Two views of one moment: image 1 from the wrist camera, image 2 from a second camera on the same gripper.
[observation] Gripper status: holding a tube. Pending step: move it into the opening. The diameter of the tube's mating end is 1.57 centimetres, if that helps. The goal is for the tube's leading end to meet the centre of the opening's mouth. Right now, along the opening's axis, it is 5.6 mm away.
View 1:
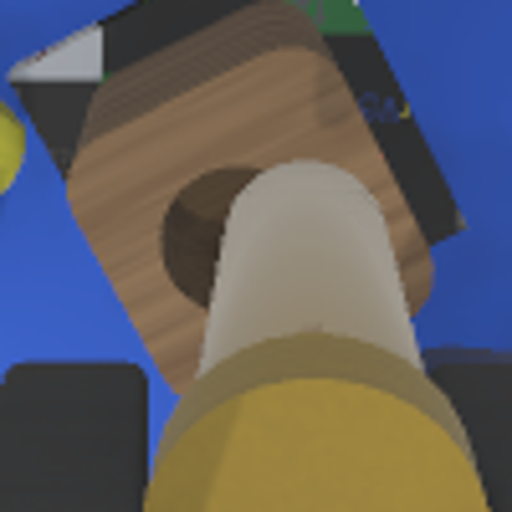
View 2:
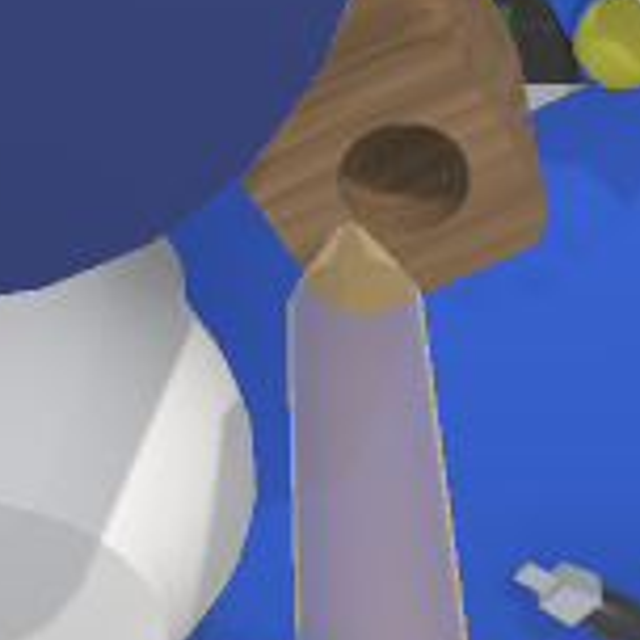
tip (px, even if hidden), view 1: (304, 213)
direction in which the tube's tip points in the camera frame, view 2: [-0.08, -0.56, 0.82]
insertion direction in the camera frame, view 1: [0.02, -0.37, 0.93]

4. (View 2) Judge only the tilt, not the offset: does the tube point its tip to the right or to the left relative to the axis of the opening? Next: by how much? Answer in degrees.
left, 3°

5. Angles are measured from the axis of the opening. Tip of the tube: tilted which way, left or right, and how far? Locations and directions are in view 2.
3° to the left
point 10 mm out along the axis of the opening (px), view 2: (405, 226)

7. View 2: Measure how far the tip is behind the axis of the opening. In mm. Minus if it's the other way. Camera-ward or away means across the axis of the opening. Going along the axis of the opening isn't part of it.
5

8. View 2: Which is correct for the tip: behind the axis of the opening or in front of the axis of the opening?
behind
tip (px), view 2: (349, 236)
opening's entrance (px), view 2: (404, 180)
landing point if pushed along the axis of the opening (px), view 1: (301, 201)
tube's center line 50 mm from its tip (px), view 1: (309, 337)

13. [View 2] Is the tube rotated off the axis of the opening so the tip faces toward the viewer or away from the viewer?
toward
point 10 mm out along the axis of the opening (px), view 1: (239, 266)
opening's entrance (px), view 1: (237, 241)
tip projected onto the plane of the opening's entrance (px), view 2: (350, 210)

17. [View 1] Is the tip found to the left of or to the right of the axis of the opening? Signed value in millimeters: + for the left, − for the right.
-7

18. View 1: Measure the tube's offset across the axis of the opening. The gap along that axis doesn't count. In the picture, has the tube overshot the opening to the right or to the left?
It has overshot to the right.

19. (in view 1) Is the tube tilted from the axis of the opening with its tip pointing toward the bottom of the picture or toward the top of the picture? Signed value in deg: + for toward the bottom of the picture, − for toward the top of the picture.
3

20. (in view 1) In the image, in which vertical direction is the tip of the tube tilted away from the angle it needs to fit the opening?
Down
